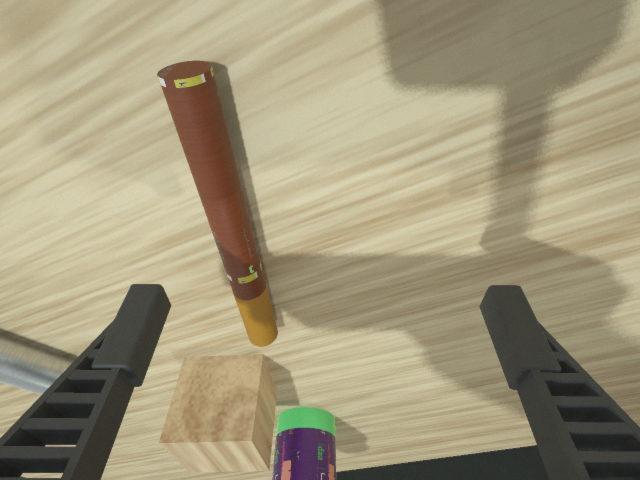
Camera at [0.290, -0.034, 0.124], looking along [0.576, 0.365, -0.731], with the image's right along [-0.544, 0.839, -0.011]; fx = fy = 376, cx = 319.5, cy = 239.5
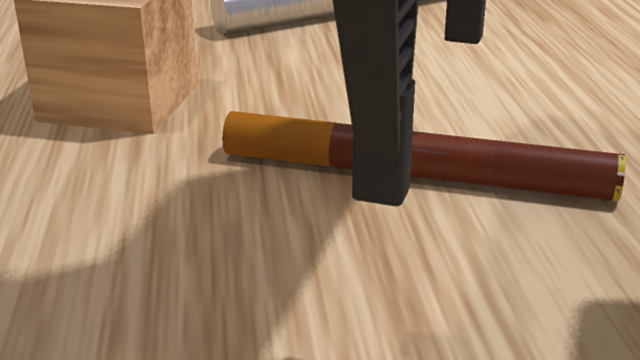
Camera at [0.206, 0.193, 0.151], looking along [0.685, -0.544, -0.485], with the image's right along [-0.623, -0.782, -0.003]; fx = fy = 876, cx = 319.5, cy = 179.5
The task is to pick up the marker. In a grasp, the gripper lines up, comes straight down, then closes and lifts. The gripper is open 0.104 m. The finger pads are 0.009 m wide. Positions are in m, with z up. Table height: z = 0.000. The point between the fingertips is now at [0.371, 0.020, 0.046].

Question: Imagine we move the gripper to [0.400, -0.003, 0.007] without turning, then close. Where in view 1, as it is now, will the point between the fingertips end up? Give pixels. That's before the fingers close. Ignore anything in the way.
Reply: [242, 240]

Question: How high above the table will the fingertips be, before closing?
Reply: 0.007 m

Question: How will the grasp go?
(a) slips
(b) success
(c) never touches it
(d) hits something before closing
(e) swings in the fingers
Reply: b

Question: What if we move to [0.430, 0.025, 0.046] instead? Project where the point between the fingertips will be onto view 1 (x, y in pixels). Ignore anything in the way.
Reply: [256, 371]

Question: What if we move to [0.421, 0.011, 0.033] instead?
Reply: [241, 324]

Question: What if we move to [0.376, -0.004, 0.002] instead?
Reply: [267, 193]
